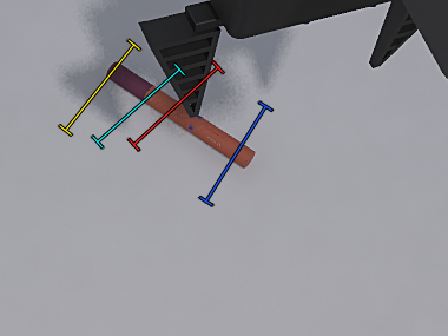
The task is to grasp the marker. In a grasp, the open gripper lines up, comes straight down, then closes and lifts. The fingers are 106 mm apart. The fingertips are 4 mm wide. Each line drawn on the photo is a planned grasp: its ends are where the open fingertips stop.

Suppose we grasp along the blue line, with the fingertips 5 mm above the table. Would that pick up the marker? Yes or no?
Yes
